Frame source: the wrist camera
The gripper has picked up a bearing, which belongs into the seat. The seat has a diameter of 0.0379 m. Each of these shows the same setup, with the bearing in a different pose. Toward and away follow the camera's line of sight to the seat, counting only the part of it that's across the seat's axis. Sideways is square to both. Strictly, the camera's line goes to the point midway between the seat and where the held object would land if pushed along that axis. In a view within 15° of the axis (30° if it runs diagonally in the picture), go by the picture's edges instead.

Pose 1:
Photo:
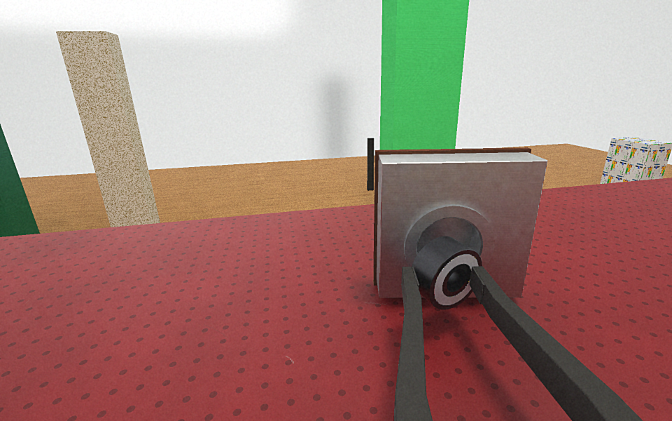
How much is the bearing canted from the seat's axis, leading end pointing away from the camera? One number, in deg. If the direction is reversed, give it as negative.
-17
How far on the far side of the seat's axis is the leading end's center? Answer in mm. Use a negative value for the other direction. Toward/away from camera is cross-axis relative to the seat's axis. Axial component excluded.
1.1
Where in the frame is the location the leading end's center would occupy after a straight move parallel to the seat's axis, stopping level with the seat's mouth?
(432, 257)
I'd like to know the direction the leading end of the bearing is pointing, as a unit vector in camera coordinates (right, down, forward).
[-0.45, -0.35, 0.82]
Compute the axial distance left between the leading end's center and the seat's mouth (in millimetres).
9.3 mm

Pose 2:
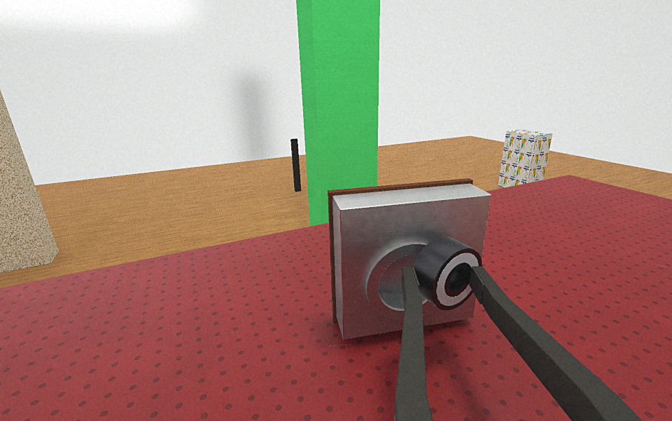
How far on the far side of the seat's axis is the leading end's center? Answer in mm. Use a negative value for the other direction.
-4.1
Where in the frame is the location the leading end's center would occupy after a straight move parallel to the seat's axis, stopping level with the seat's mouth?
(430, 260)
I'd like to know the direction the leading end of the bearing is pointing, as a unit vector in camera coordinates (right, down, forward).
[-0.49, -0.29, 0.82]
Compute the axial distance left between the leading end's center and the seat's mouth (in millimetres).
7.6 mm

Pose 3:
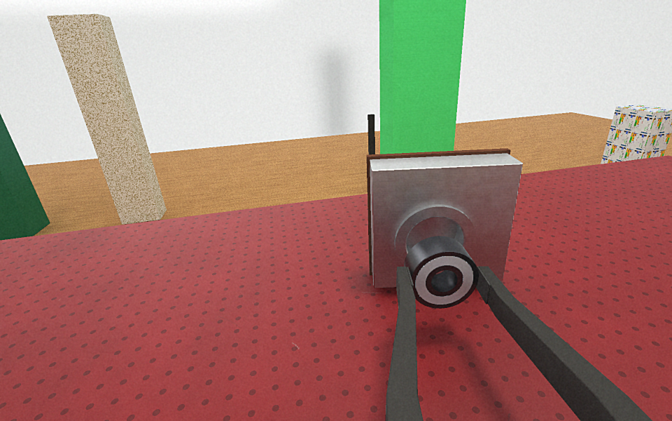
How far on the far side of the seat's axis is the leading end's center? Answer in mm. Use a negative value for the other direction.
-5.3
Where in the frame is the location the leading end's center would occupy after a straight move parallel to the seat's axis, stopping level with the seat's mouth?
(425, 239)
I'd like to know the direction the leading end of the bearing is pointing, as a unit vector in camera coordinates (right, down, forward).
[-0.03, -0.40, 0.92]
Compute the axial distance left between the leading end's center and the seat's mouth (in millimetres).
28.6 mm

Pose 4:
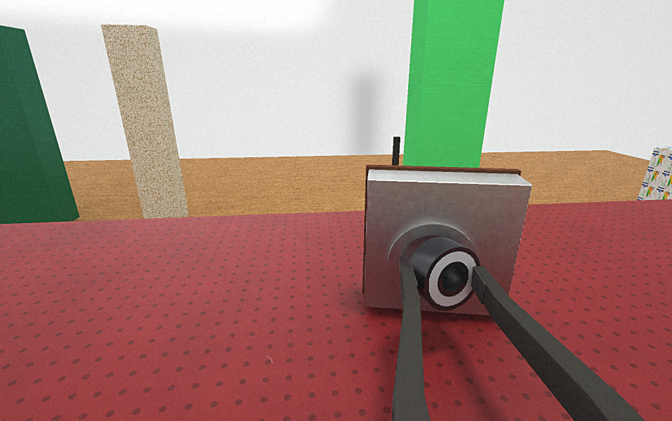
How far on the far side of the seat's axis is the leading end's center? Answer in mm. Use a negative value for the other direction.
-3.3
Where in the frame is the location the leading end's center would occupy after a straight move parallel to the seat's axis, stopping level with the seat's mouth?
(432, 258)
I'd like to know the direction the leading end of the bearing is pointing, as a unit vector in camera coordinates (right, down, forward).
[-0.35, -0.22, 0.91]
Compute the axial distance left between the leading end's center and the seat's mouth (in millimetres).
10.0 mm

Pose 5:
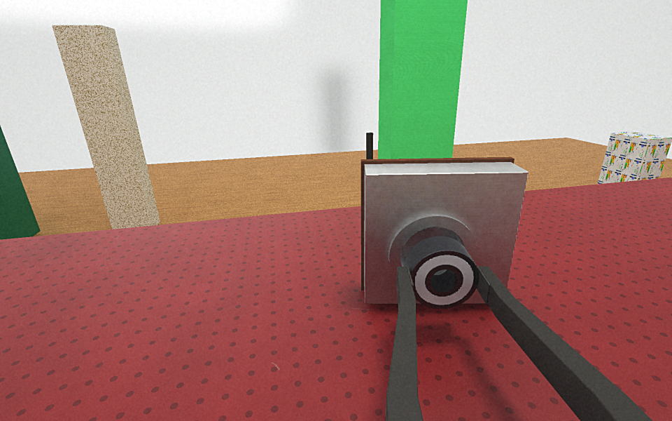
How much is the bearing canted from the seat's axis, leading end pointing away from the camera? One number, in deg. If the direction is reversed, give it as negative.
0
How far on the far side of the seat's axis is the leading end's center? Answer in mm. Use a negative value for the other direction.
0.0
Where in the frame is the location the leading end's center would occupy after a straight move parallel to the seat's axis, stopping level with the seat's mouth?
(432, 256)
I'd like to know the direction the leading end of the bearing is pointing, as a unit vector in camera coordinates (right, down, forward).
[0.02, -0.36, 0.93]
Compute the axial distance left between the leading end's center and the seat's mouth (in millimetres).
10.1 mm

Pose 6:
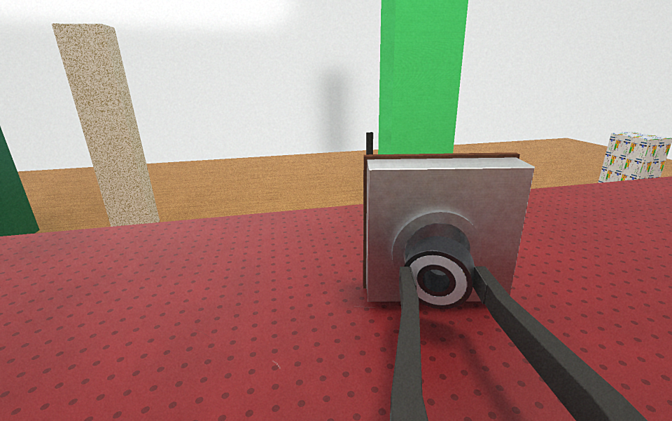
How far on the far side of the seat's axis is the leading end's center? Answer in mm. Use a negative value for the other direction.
2.9
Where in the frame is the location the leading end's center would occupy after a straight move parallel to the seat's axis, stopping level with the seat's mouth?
(436, 257)
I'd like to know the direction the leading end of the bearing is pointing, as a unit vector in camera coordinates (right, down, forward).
[0.38, -0.38, 0.84]
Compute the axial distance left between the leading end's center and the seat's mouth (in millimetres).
8.2 mm

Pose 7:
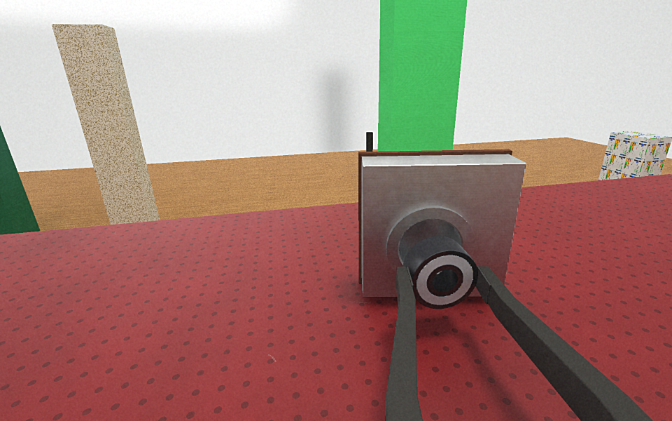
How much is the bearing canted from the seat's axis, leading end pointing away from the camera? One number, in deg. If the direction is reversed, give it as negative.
-4
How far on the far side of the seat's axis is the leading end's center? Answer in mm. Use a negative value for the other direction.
4.3
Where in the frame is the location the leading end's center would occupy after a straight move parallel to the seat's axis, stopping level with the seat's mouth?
(429, 255)
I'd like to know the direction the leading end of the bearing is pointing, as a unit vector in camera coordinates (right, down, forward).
[-0.11, -0.37, 0.92]
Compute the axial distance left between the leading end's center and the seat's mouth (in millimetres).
11.0 mm

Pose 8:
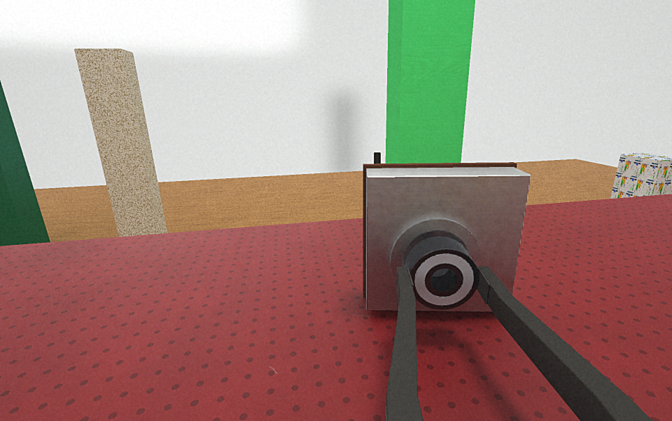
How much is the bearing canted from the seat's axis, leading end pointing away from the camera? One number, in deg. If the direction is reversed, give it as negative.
0
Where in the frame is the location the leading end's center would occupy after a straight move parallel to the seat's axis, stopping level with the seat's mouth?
(434, 260)
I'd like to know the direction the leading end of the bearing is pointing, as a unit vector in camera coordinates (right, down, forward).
[0.05, -0.31, 0.95]
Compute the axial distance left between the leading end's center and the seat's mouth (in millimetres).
6.4 mm
